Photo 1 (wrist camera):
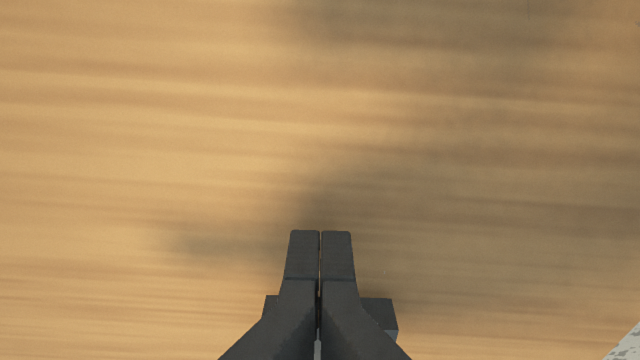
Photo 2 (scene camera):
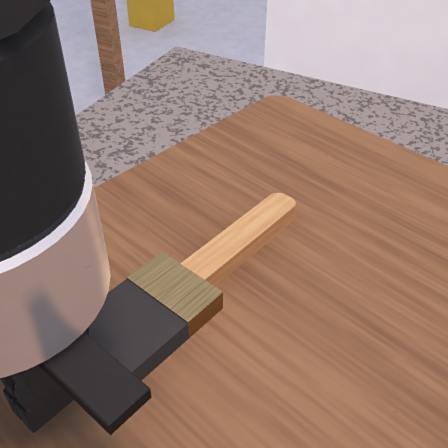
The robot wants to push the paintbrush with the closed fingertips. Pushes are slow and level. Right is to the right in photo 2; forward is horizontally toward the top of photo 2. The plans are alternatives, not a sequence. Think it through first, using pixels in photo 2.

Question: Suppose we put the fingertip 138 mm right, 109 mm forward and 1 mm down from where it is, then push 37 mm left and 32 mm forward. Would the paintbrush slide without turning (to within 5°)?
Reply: Center of mass: (184, 285)
Path: (327, 235) to (262, 201)
Looking along the push, its line passes 84 mm right of the center of mass.
Pushing on the right turns it counterclockwise.
Answer: No

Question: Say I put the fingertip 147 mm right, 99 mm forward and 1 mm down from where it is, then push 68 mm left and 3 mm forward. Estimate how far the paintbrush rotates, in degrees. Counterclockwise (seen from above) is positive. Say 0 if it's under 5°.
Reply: Center of mass: (184, 285)
Path: (344, 246) to (226, 242)
Looking along the push, its line passes 34 mm right of the center of mass.
Pushing on the right turns it counterclockwise.
Answer: 16

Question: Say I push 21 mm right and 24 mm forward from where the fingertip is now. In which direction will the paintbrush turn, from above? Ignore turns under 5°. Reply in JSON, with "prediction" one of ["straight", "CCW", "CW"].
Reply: Center of mass: (184, 285)
Path: (47, 401) to (104, 355)
Looking along the push, its line passes 3 mm right of the center of mass.
That leaves almost no lever to turn it.
Answer: {"prediction": "straight"}

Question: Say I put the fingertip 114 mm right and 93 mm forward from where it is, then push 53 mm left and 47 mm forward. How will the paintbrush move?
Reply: Center of mass: (184, 285)
Path: (288, 253) to (197, 201)
Looking along the push, its line passes 56 mm right of the center of mass.
Pushing on the right turns it counterclockwise.
Answer: It slides, and turns counterclockwise by about 40° (seen from above).

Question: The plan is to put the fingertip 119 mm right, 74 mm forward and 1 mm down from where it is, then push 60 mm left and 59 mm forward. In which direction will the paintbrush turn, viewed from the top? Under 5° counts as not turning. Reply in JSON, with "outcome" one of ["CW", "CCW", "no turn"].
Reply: Center of mass: (184, 285)
Path: (300, 279) to (193, 209)
Looking along the push, its line passes 47 mm right of the center of mass.
Pushing on the right turns it counterclockwise.
Answer: {"outcome": "CCW"}
